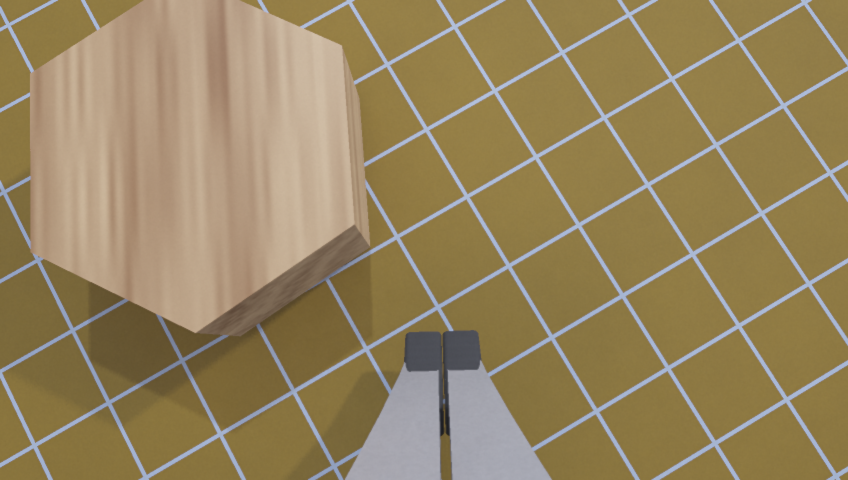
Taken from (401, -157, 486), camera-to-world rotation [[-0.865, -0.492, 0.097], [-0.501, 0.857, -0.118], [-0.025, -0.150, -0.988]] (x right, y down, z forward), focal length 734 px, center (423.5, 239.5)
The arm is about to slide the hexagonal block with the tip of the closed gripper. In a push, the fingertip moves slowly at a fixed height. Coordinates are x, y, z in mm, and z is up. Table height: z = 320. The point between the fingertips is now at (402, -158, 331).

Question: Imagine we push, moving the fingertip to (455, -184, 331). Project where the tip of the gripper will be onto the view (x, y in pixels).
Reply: (291, 120)

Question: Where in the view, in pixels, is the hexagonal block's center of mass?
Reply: (213, 166)

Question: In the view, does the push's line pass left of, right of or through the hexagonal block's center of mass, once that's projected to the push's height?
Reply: Right of it

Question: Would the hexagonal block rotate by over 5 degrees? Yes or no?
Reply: Yes

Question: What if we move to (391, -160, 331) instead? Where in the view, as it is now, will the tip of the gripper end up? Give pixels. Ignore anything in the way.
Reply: (492, 367)
